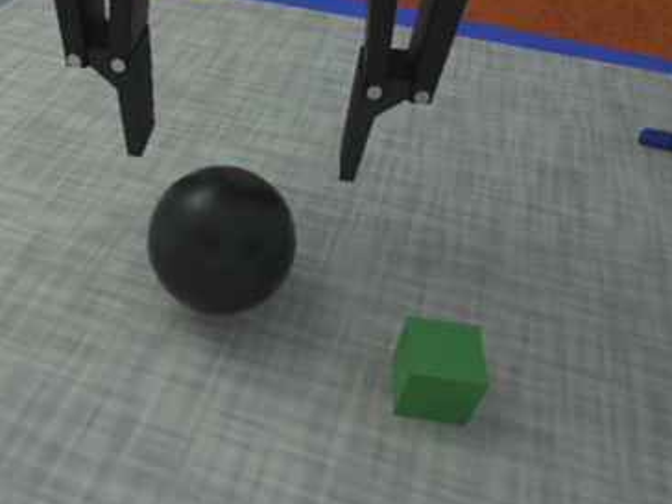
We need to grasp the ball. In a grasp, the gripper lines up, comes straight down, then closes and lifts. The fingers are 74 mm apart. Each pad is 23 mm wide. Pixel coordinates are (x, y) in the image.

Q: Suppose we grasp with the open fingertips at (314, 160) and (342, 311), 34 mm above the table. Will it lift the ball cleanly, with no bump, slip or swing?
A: No
